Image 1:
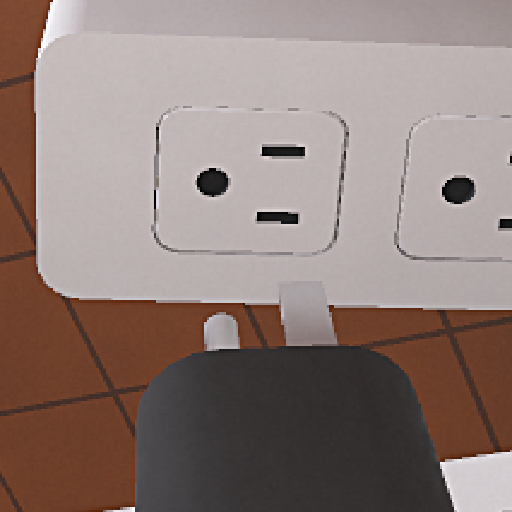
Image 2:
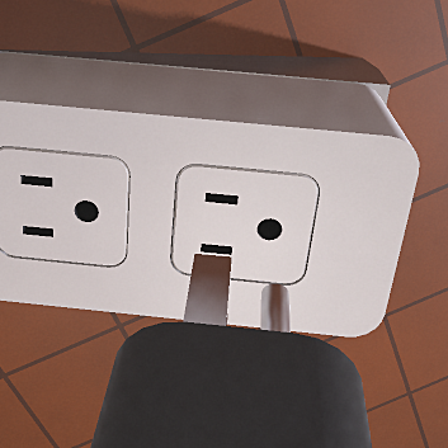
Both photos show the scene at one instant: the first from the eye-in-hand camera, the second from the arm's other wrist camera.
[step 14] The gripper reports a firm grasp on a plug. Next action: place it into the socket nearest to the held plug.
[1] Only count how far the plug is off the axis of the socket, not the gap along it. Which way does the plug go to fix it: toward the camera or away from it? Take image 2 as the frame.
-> Away from the camera, 4.3 mm.

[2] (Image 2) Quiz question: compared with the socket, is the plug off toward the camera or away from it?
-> Toward it

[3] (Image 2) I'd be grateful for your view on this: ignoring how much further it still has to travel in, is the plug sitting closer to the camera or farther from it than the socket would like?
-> closer

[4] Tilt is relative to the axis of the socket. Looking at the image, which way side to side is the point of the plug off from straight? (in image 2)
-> Right

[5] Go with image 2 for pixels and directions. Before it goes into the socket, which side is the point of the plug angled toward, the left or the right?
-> It's angled toward the right.

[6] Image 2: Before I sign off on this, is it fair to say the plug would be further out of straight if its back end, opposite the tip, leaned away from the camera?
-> Yes

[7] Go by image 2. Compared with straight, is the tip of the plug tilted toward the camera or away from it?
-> The tip is tilted 5° toward the camera.

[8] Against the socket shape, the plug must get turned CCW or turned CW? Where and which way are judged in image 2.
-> CW

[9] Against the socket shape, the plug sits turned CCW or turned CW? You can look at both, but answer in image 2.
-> CCW

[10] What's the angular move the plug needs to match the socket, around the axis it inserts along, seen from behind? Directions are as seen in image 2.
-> 2 degrees clockwise
